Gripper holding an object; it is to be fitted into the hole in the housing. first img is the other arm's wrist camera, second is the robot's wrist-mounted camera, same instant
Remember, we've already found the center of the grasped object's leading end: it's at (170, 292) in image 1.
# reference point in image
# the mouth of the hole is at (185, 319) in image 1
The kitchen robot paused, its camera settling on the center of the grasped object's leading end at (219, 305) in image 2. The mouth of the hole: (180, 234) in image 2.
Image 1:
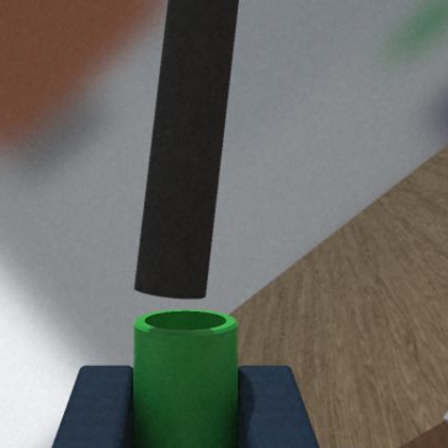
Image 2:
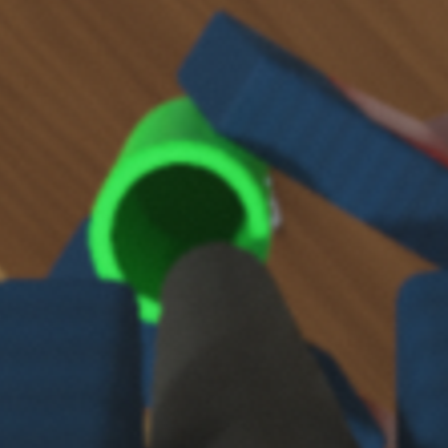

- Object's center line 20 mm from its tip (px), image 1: (186, 147)
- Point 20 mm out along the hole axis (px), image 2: (168, 285)

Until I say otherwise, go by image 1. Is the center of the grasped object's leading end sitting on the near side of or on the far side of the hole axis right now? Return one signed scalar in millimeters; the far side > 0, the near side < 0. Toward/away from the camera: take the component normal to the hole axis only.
-5

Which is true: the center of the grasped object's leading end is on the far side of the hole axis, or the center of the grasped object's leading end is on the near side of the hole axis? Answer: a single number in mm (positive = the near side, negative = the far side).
5
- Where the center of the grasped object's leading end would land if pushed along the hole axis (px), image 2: (220, 291)
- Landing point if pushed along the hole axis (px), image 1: (170, 329)
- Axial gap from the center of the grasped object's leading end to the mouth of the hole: 5 mm

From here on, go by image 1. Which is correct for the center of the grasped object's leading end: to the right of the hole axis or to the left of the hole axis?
Left

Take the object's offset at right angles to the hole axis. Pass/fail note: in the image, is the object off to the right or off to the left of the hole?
Off to the left

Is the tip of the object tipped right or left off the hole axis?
Left
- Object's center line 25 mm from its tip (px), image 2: (227, 347)
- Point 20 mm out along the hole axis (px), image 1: (185, 184)

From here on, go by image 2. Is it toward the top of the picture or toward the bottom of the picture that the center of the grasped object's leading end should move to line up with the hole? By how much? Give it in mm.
5 mm up

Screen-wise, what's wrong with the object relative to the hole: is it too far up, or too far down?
It's too far down on the screen.

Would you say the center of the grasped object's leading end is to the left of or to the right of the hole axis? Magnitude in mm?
3 mm right

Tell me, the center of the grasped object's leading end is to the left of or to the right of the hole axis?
Right

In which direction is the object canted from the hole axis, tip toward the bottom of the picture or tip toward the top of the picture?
Down

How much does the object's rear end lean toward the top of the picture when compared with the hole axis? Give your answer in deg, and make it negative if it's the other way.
6
